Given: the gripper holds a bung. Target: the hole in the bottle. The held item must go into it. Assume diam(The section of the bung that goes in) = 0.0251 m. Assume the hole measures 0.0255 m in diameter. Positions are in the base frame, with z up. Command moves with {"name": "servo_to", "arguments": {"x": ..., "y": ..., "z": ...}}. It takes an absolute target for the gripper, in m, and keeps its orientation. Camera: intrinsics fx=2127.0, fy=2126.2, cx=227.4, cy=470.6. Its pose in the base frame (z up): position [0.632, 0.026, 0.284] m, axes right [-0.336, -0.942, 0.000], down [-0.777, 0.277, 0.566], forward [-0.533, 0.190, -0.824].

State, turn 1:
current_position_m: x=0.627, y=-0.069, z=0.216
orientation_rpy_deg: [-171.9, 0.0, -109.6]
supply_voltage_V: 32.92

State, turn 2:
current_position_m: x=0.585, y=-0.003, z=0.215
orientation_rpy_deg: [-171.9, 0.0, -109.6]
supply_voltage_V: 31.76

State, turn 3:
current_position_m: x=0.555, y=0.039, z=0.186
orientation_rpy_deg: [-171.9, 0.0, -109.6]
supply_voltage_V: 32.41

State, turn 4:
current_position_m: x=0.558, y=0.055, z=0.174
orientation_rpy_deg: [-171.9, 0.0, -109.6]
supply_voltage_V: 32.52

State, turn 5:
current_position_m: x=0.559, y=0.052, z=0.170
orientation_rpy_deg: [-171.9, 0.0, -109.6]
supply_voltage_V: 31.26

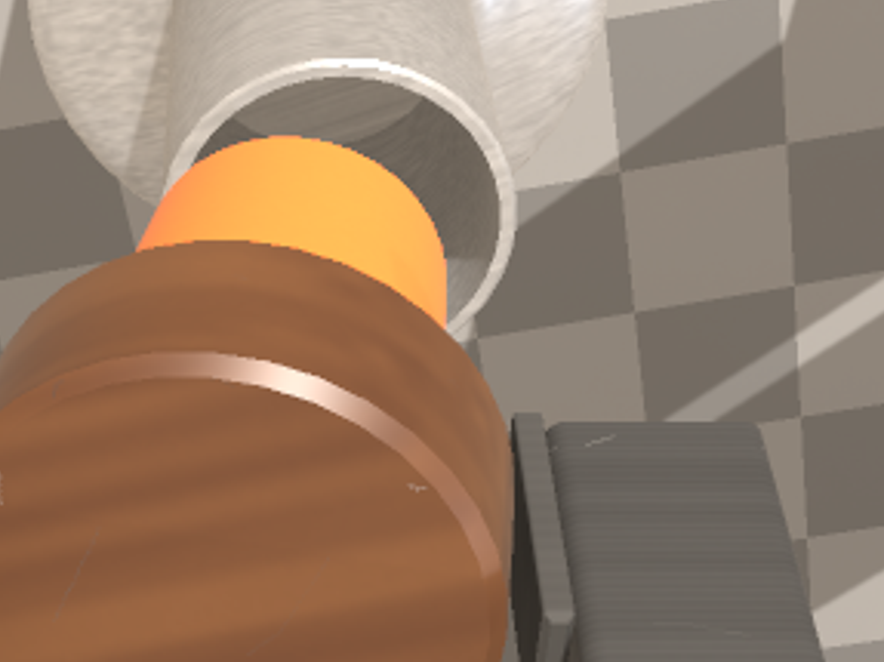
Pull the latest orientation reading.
[-171.9, 0.0, -109.6]
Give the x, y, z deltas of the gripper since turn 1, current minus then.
x=-0.068, y=0.121, z=-0.046
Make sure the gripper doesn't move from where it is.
{"name": "servo_to", "arguments": {"x": 0.559, "y": 0.052, "z": 0.170}}
